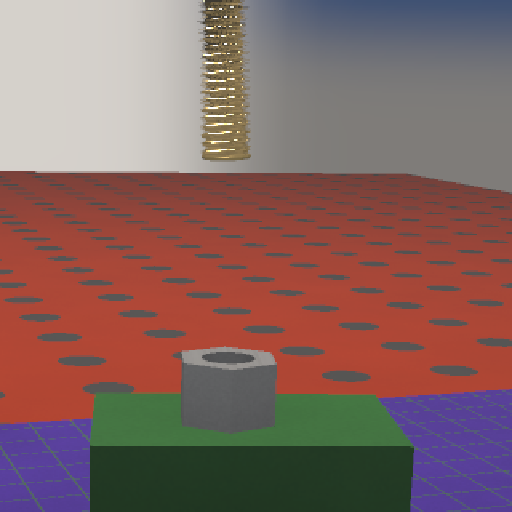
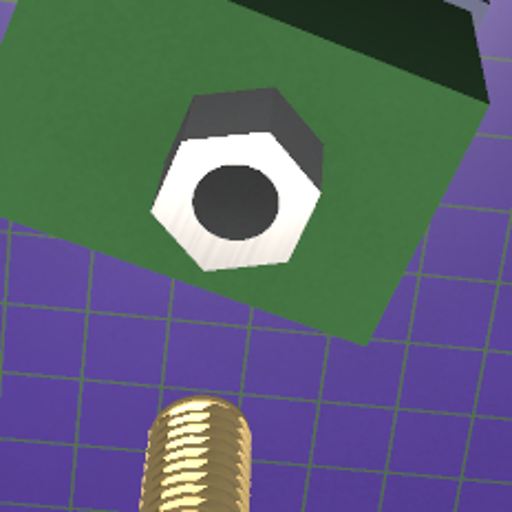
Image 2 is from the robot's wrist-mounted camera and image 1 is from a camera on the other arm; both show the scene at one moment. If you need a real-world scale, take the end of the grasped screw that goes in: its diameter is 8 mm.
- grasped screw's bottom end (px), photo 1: (226, 158)
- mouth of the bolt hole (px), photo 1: (228, 357)
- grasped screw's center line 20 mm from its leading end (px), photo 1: (223, 22)
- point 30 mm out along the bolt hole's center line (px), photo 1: (233, 166)
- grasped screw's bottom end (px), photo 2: (200, 434)
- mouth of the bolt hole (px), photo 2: (236, 202)
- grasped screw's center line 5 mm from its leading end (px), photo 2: (196, 478)
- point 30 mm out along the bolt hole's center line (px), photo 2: (202, 398)
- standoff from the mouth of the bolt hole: 31.0 mm
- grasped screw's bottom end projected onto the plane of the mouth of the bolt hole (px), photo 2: (235, 225)
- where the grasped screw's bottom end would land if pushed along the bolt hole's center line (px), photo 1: (221, 354)

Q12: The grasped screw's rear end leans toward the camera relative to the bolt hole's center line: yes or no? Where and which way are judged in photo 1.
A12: yes

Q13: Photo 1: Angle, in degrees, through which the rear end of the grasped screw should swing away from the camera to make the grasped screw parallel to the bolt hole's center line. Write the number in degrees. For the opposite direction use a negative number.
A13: 2.1

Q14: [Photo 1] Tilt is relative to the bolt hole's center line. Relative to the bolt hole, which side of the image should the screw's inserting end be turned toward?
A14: Left

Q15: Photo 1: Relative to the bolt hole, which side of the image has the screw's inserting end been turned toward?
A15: Right

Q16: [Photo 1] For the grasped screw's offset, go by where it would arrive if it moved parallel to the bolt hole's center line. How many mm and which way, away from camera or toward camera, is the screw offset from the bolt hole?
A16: 2.3 mm away from the camera.

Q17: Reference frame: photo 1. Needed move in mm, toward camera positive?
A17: 2.3 mm

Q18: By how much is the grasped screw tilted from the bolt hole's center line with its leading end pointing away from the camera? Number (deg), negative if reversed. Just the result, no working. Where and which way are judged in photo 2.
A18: 1.1
